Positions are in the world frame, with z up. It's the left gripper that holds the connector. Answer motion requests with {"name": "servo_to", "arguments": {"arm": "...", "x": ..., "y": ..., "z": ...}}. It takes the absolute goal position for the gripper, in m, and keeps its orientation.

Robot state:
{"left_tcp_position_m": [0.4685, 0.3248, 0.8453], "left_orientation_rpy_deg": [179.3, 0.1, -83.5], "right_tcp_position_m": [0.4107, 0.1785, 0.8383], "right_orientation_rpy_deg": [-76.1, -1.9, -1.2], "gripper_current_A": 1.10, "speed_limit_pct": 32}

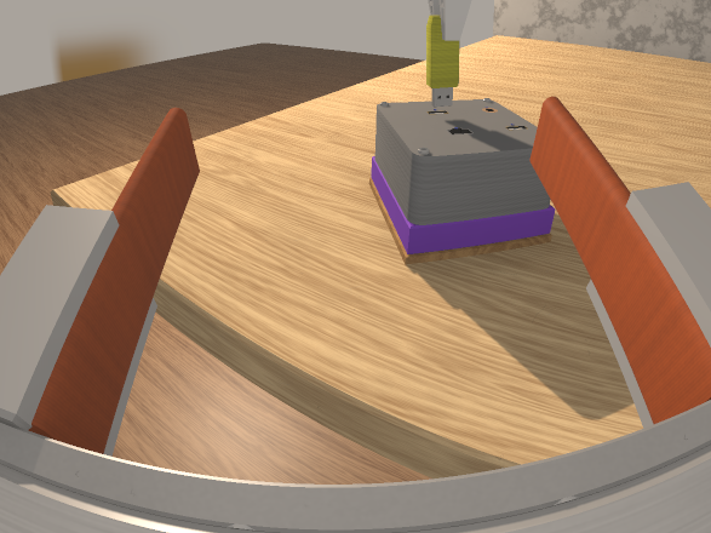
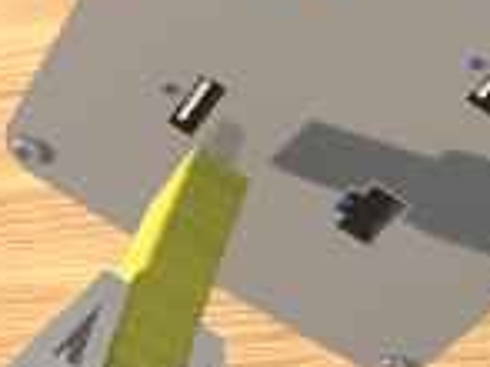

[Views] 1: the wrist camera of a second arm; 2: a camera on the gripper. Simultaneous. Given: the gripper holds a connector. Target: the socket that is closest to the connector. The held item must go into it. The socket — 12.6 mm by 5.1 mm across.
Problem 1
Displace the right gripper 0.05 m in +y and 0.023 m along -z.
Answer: {"name": "servo_to", "arguments": {"arm": "right", "x": 0.4107, "y": 0.2285, "z": 0.8153}}
